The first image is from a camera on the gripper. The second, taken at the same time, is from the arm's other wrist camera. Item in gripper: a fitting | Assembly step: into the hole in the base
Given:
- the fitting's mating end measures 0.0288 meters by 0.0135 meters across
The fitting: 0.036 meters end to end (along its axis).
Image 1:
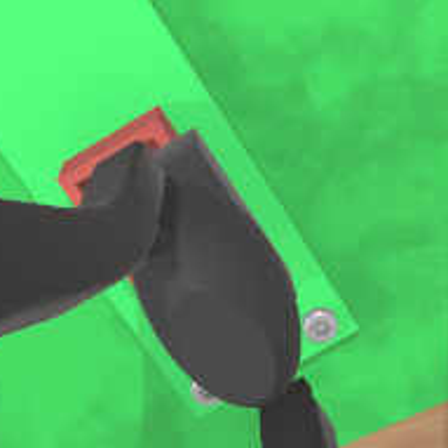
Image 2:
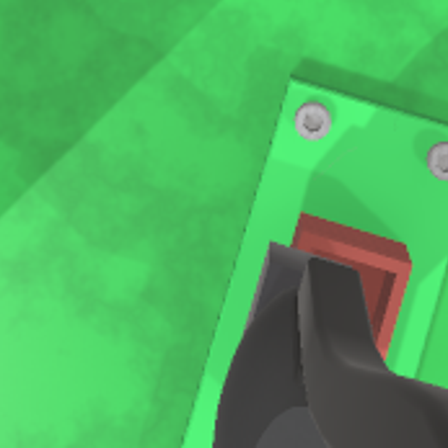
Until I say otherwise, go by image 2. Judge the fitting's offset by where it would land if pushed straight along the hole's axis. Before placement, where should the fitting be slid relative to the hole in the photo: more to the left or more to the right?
It should be slid more to the right.
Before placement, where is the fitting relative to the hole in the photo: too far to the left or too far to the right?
It's too far to the left.
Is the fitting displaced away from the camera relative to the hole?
No
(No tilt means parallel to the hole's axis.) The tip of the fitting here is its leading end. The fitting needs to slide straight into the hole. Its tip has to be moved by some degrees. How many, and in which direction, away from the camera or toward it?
2 degrees, toward the camera.
